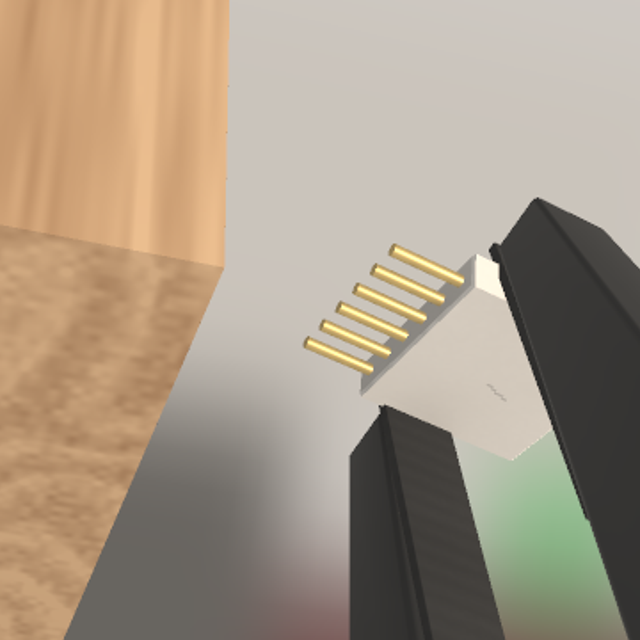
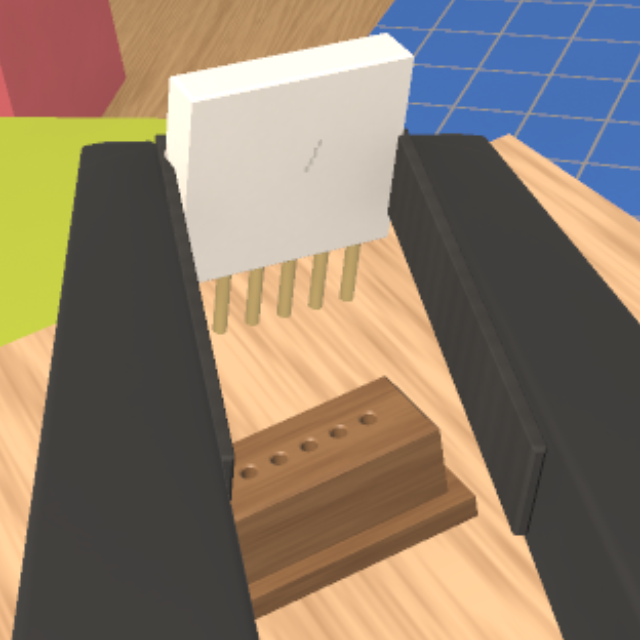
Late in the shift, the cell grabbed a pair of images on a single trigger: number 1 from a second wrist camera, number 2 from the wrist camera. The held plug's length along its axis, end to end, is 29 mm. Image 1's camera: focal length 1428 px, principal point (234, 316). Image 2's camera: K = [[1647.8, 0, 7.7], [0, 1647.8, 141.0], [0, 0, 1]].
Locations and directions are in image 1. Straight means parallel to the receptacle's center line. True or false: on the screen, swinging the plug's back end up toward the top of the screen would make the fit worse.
False
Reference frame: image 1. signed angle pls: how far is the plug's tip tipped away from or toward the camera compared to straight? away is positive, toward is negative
-4.0°
